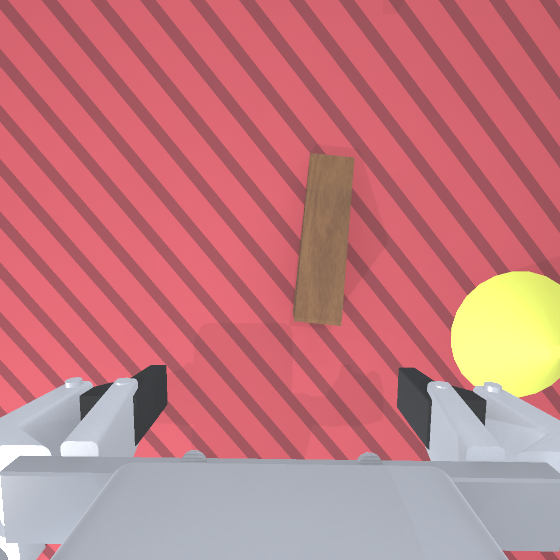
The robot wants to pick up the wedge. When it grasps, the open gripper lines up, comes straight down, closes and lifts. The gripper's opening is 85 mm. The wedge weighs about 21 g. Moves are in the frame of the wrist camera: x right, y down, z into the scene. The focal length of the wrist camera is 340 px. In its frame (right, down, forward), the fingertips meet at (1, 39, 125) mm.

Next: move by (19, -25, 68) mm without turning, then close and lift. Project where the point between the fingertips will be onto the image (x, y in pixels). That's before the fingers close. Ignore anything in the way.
(314, 304)

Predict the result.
It's held firmly, and lifts cleanly.

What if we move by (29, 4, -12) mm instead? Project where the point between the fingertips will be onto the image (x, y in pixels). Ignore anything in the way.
(369, 408)

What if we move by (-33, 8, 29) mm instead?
(209, 383)

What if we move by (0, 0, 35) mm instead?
(281, 363)

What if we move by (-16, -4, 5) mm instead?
(239, 373)
